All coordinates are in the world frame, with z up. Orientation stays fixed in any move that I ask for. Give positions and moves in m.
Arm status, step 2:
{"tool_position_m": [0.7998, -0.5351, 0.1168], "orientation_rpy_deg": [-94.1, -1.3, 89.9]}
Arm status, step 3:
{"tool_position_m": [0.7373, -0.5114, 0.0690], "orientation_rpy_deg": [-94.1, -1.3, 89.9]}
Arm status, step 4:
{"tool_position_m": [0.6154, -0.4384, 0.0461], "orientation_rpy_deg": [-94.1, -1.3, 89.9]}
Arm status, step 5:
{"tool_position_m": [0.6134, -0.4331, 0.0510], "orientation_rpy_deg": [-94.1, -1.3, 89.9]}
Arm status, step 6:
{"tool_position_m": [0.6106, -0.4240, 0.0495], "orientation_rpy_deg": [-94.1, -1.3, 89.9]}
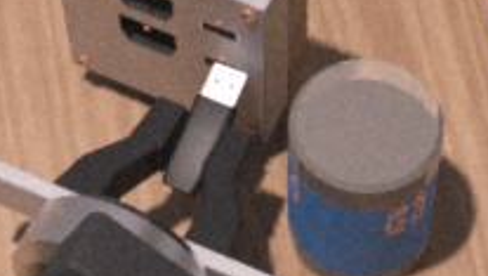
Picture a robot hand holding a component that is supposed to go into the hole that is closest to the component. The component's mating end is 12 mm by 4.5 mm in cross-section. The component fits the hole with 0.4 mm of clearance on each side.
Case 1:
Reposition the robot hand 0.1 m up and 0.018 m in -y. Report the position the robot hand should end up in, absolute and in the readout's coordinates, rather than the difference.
[0.6106, -0.4420, 0.1495]
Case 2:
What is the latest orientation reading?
[-94.1, -1.3, 89.9]
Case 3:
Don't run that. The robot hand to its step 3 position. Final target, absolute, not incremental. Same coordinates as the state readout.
[0.7373, -0.5114, 0.0690]
